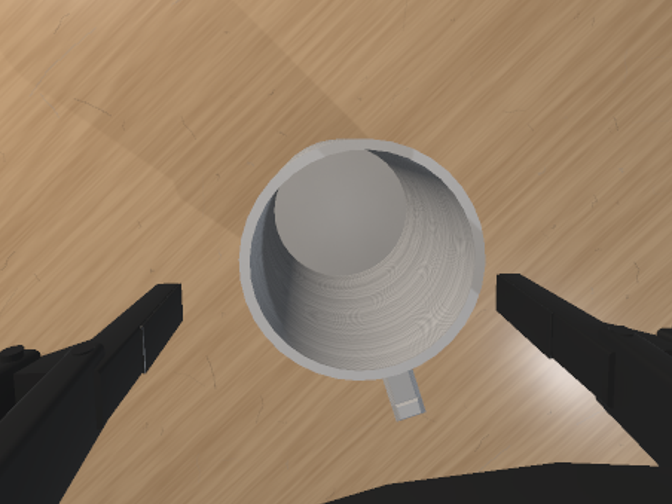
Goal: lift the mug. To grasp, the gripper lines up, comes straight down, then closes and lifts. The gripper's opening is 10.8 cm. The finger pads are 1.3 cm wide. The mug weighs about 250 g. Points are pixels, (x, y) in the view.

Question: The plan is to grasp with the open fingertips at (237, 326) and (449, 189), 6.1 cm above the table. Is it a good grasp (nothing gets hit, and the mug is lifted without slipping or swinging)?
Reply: Yes
